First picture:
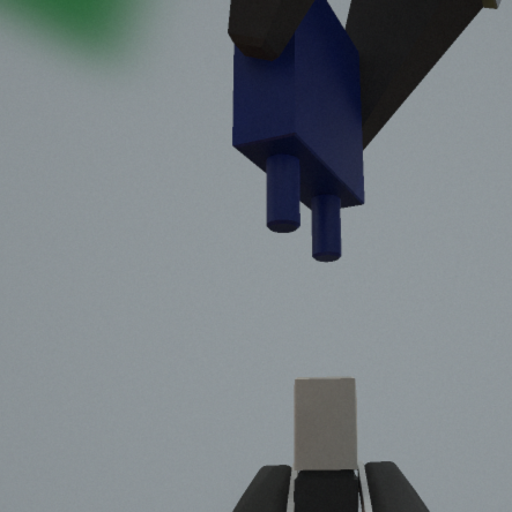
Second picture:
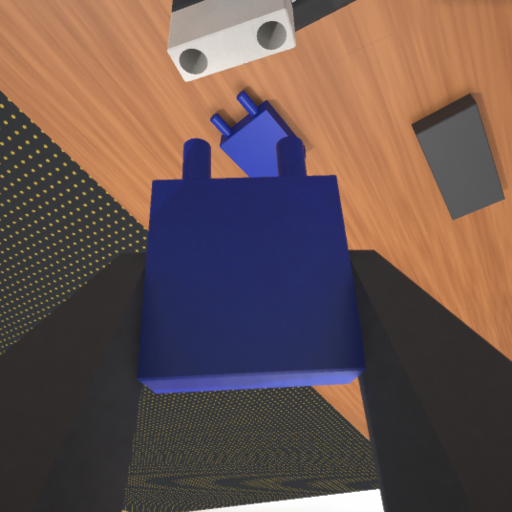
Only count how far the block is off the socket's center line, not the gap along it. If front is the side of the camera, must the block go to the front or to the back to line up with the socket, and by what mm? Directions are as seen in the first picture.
To the back, 1.2 mm.
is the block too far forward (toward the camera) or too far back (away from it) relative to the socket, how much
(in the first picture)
too far forward, 1.2 mm
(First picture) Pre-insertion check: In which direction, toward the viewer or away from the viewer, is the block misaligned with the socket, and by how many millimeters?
Toward the viewer, 1.2 mm
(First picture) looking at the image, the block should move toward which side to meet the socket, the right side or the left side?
the right side
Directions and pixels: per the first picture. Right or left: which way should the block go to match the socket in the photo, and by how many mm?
Right, 4.4 mm
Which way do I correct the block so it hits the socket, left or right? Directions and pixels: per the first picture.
right
